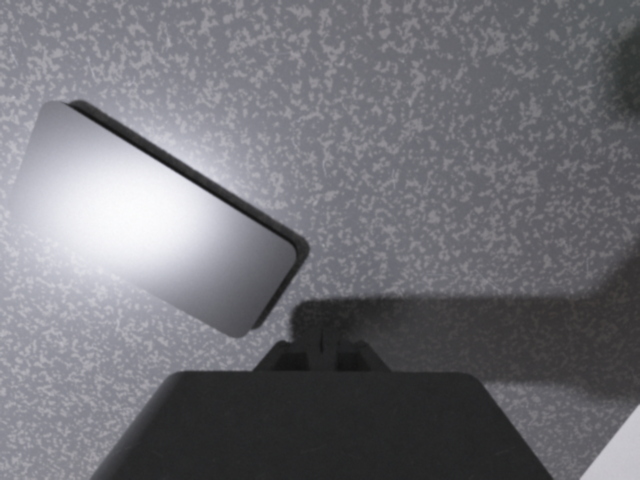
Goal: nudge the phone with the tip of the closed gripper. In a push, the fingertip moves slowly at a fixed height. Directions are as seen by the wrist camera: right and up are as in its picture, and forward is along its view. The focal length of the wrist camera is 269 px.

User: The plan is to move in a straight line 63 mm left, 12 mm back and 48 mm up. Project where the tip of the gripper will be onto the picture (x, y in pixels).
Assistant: (207, 263)

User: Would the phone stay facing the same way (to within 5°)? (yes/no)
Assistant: yes

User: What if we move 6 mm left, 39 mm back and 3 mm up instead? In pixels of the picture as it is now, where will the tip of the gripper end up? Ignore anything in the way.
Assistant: (308, 370)
